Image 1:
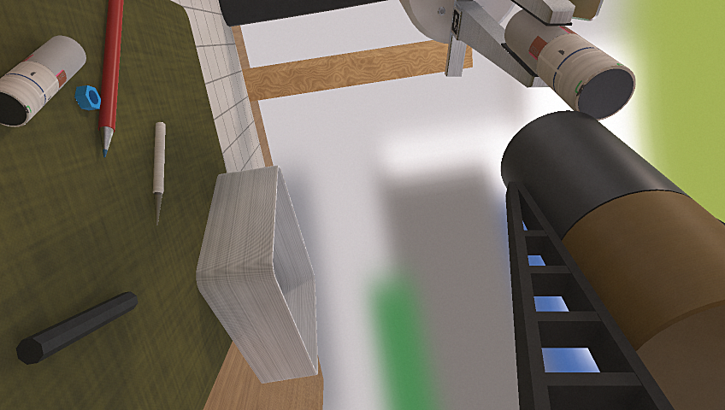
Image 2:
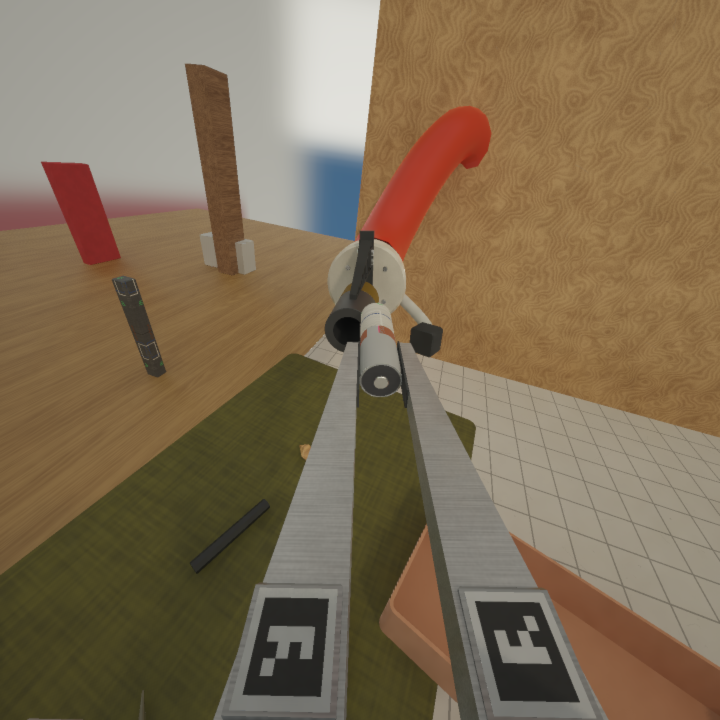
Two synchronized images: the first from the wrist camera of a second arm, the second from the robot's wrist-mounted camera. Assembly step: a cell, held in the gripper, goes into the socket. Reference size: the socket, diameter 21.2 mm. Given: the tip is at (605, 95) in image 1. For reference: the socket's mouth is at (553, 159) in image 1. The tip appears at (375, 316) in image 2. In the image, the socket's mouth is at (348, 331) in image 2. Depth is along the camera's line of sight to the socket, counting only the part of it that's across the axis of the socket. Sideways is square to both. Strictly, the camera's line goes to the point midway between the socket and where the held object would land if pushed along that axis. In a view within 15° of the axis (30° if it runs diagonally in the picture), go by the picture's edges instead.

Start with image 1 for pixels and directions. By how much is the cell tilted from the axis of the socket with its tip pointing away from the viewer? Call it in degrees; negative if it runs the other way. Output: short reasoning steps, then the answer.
Tip at (605, 95)
50 mm back along its center line: (539, 41)
If it were straight, that would be at (545, 53)
The difference has a component of 13.3 px toward the viewer
At about 2.23 px/mm, that's 13.3 / 2.23 = 6.0 mm
Its tail end leans asin(6.0 / 50) = 7° that way, so its tip points away from the viewer
=> 7
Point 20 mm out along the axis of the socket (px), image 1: (531, 133)
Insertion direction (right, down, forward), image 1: [0.00, 0.56, -0.83]
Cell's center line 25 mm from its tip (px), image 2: (377, 336)
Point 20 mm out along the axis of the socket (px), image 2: (343, 344)
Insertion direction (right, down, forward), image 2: [0.11, -0.48, 0.87]
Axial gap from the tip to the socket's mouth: 7.9 mm
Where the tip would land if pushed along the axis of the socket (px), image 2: (376, 312)
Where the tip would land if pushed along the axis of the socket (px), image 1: (618, 104)
